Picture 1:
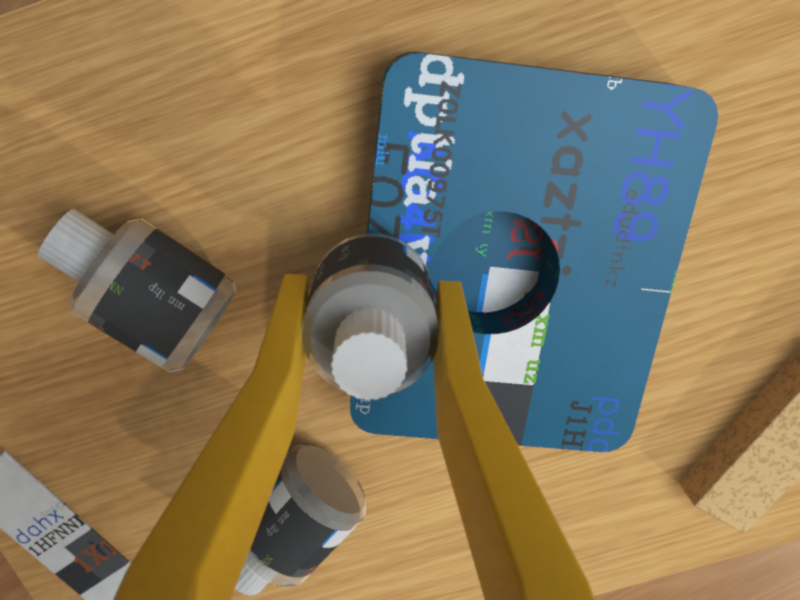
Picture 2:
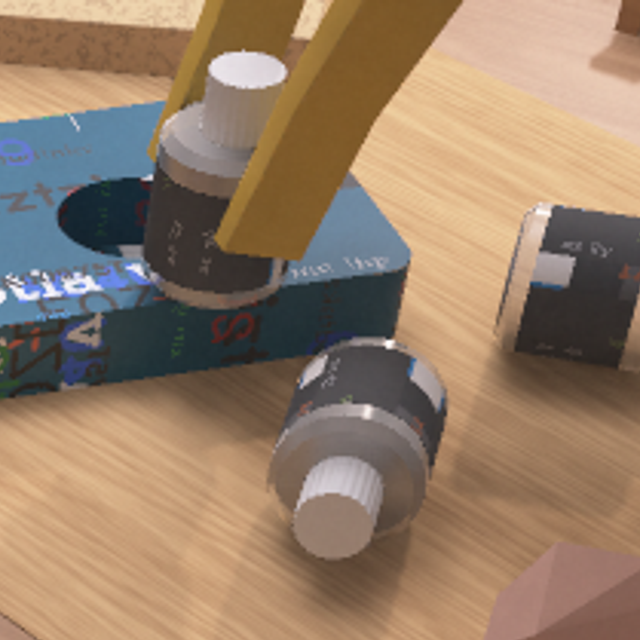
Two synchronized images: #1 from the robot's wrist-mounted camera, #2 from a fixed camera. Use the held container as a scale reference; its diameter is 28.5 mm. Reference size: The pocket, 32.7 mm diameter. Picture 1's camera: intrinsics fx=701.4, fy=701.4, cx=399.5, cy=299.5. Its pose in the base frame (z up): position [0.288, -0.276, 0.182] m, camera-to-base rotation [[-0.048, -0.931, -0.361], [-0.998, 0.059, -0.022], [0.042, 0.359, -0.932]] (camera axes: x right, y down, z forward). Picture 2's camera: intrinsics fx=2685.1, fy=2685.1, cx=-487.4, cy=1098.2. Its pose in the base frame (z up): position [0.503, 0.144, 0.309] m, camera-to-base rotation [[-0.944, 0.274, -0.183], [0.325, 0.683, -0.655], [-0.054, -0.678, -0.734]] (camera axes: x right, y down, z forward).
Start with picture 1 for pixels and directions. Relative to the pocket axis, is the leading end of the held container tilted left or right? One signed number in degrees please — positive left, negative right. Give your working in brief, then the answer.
Leading end at (372, 286)
30 mm back along its center line: (370, 338)
If it were straight, that would be at (373, 336)
The difference has a component of 3.2 px left
At about 4.83 px/mm, that's 3.2 / 4.83 = 0.7 mm
Its back end leans asin(0.7 / 30) = 1° that way, so its leading end points right
Answer: -1
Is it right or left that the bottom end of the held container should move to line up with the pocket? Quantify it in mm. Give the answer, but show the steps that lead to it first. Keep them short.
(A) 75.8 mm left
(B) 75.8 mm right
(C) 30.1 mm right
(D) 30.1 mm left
Leading end at (372, 286), pocket at (495, 275)
Gap along the axis ≈ 3.2 mm
Pushed straight in, it lands at (372, 282)
Its miss has a component of 120.5 px left
Scale that way ≈ 4.0 px/mm
Offset = 120.5 / 4.0 = 30.1 mm
Answer: C
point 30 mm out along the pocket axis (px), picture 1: (519, 321)
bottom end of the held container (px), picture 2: (212, 275)
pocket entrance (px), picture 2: (136, 217)
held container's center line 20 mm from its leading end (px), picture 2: (228, 182)
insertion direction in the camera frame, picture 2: [0.05, 0.68, 0.73]
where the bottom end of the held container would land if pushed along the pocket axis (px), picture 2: (209, 289)
